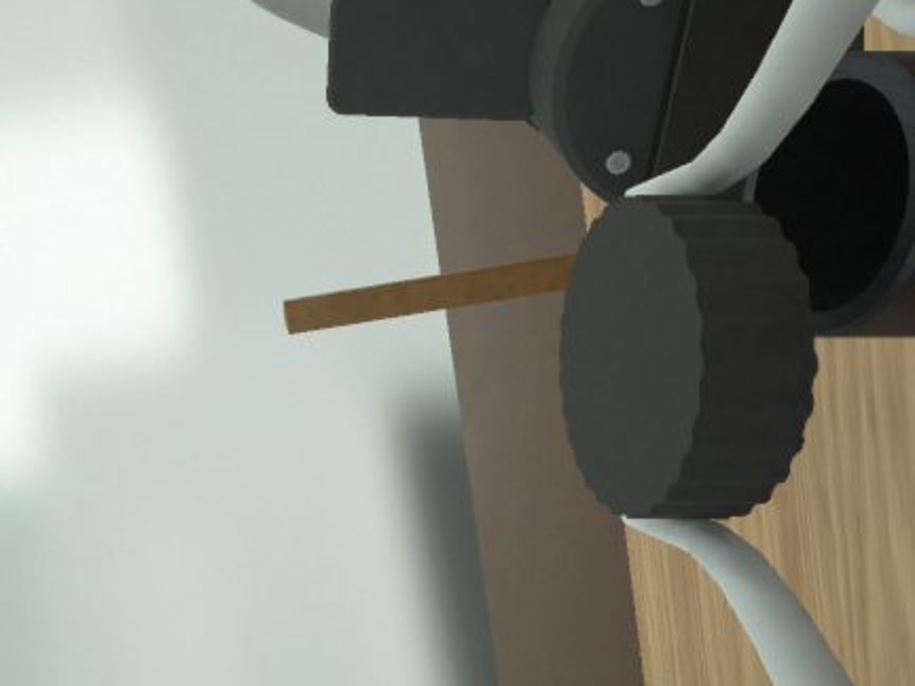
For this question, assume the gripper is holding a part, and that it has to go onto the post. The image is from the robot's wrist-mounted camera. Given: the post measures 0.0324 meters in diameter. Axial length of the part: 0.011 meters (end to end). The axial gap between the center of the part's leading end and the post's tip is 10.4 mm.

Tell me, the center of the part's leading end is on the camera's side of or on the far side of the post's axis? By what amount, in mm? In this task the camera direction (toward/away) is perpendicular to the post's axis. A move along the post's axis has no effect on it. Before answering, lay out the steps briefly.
Leading end at (711, 357), post at (820, 198)
Gap along the axis ≈ 10.4 mm
Pushed straight on, it lands at (796, 357)
Its miss has a component of 13.1 px away from the camera
Scale that way ≈ 5.57 px/mm
Offset = 13.1 / 5.57 = 2.4 mm
Answer: Far side, 2.4 mm
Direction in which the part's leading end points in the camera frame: [1.00, 0.00, 0.01]
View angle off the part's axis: 61°
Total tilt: 0°
